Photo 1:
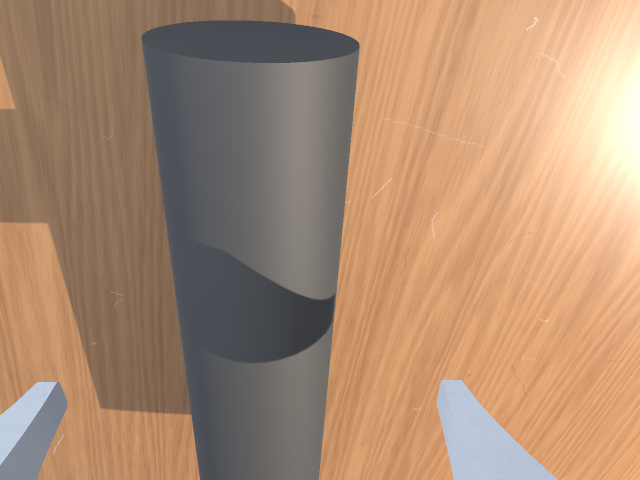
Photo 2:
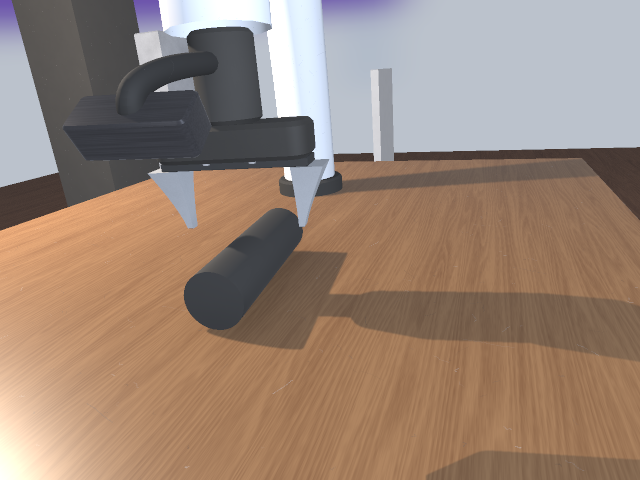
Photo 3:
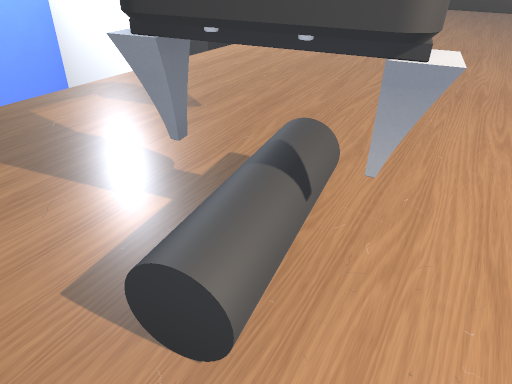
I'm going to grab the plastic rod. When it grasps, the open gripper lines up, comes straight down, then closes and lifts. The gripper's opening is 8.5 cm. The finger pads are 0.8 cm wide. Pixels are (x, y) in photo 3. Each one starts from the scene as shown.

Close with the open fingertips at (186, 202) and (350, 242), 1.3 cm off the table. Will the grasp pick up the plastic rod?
Yes

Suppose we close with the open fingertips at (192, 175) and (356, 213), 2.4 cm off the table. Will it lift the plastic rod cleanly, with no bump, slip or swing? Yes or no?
Yes

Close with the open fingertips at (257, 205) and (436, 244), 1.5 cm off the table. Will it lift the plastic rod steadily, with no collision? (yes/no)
no

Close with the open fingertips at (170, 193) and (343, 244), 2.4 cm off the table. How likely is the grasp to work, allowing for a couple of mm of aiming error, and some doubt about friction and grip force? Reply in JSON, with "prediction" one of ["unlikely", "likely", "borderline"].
{"prediction": "likely"}

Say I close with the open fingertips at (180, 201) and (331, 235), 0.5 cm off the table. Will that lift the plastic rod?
Yes.

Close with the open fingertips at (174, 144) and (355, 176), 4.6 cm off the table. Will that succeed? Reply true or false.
false
